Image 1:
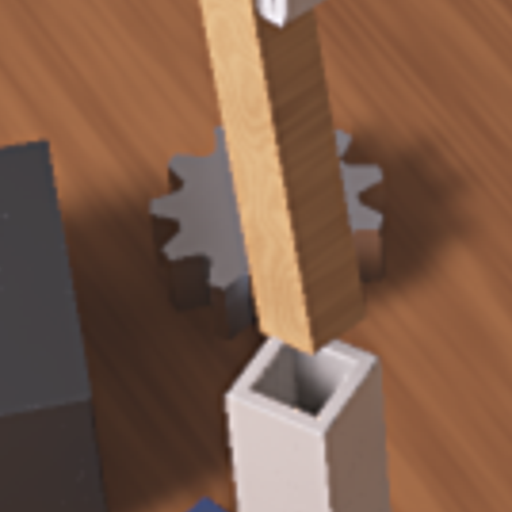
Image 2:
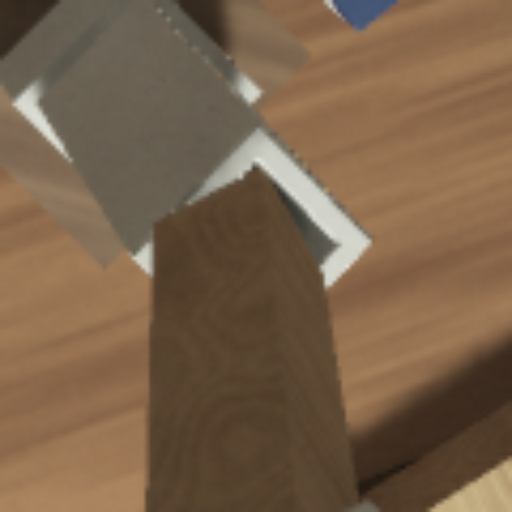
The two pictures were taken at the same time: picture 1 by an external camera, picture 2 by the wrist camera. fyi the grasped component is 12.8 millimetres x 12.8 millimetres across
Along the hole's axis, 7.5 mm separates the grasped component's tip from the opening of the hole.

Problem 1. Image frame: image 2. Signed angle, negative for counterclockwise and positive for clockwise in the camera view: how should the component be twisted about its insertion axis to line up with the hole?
-13°

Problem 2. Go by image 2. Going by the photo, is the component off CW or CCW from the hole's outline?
It's off 13° CW.
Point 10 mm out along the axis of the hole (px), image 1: (300, 338)
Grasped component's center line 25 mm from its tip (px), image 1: (292, 204)
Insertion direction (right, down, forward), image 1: [-0.02, 0.74, 0.67]
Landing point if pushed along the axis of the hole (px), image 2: (216, 219)

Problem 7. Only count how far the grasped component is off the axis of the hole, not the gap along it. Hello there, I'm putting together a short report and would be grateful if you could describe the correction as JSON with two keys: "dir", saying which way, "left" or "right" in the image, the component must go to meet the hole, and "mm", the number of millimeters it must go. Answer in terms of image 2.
{"dir": "right", "mm": 4}

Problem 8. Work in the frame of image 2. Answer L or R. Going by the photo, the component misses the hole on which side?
L
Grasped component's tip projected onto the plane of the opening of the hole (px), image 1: (316, 352)

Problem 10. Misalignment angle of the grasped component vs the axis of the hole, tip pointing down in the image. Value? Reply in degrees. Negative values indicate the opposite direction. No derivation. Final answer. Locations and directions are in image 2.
-1
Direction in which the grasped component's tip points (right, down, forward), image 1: [0.10, 0.88, 0.46]
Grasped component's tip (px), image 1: (314, 324)
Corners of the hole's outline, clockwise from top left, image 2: (257, 162), (336, 243), (251, 333), (171, 253)
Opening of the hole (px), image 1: (303, 375)

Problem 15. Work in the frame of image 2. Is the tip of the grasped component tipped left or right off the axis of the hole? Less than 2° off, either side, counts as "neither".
Right

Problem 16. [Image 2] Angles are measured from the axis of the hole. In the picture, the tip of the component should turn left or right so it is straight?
left

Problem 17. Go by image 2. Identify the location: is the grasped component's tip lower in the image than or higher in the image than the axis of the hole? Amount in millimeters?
3 mm higher

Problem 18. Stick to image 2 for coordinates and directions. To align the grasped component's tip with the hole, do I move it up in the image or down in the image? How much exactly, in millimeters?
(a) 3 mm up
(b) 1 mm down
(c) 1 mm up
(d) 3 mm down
d
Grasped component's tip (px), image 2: (238, 248)
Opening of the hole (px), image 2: (254, 248)
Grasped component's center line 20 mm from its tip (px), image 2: (244, 339)
